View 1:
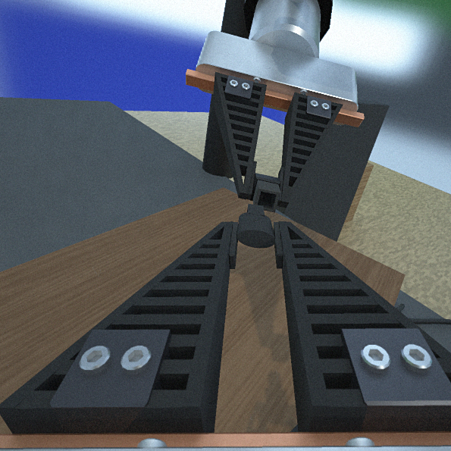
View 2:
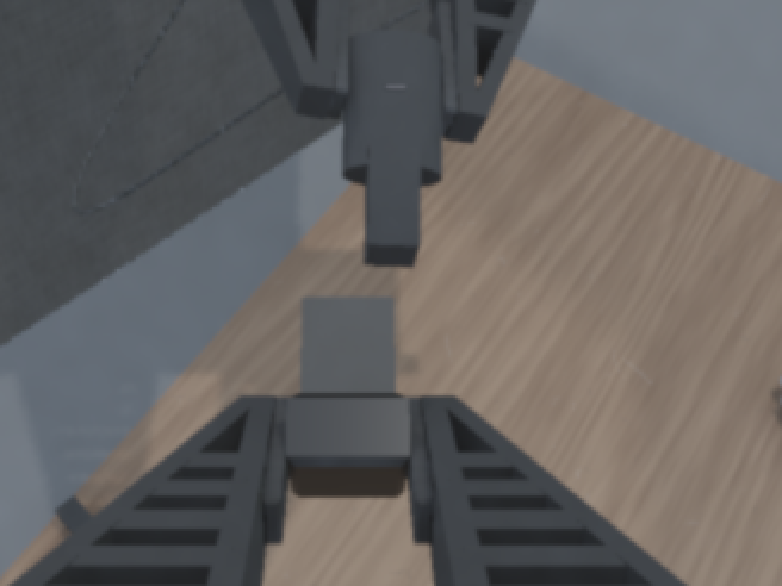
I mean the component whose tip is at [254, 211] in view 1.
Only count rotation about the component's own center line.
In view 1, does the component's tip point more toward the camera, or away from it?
away
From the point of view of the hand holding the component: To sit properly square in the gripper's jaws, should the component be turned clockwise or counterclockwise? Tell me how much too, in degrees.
10° counterclockwise
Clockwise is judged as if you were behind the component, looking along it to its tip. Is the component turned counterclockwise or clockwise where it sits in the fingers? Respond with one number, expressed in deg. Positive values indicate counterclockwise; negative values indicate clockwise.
-10
